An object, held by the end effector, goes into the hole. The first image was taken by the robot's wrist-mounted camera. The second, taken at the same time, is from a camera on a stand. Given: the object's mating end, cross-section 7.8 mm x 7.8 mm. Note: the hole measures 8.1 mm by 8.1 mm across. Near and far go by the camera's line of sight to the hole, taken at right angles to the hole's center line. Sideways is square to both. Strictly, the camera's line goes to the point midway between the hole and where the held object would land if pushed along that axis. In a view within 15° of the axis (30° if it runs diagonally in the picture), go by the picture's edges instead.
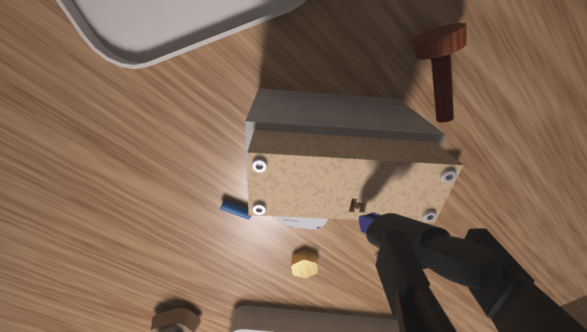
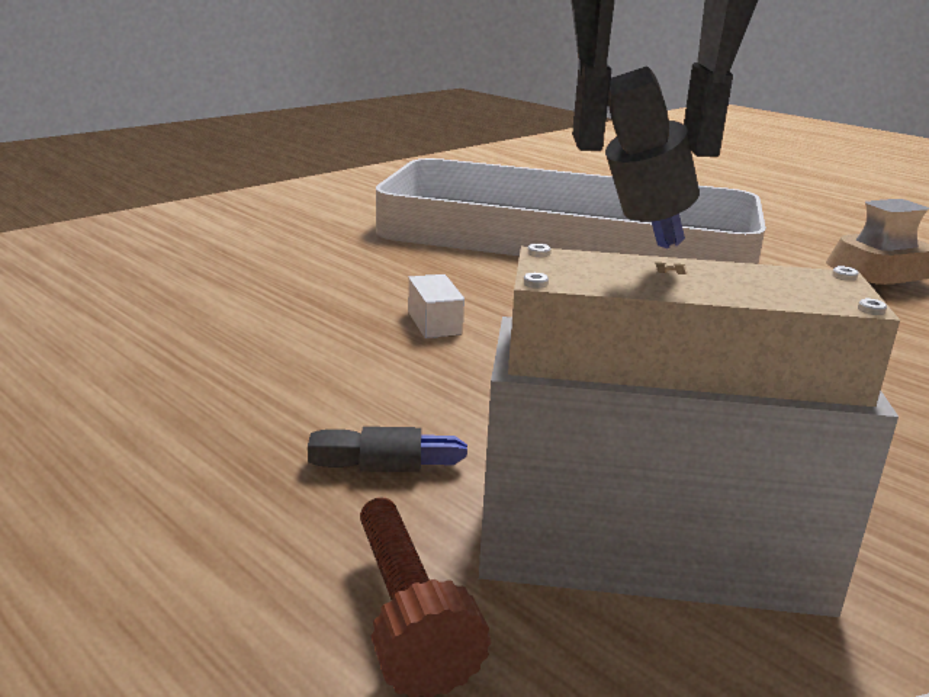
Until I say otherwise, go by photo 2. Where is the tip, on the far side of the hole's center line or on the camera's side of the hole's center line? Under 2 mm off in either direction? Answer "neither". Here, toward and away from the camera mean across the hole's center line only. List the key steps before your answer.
Photo 2: tip at x=671, y=243, hole at x=671, y=268
Photo 1: tip at x=361, y=219, hole at x=358, y=205
Let g be the gap along the axis, d the offset away from photo 2's camera, and s the offset to the right in photo 2
s ≈ -1.0 mm
In photo 2 it looks 7.1 mm out along the axis: 0.95 g + 0.33 d = 7.1
In photo 1 it looks -1.1 mm across the axis (right is positive): -0.59 d - 0.81 s = -1.1
Solving: g = 6.3 mm, d = 3.2 mm
=> far side
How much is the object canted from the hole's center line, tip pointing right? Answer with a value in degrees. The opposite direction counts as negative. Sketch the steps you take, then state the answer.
Tip at x=671, y=243
50 mm back along its center line: x=636, y=105
If it were straight, that would be at x=698, y=61
The difference has a component of 52.7 px left
At about 4.01 px/mm, that's 52.7 / 4.01 = 13.1 mm
Its tail end leans asin(13.1 / 50) = 15° that way, so its tip points right
=> +15
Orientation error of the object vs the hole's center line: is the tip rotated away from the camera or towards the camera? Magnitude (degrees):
30° away
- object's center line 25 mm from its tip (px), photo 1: x=401, y=235
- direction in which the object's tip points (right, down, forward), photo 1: [-0.40, -0.07, 0.92]
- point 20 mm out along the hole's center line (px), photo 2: x=681, y=200
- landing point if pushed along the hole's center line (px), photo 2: x=668, y=264
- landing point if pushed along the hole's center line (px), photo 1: x=358, y=210
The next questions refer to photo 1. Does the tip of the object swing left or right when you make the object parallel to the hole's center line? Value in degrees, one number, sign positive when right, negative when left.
+30
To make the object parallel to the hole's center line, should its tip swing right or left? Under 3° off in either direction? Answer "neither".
right
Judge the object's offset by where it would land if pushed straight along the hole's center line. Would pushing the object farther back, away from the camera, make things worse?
Yes
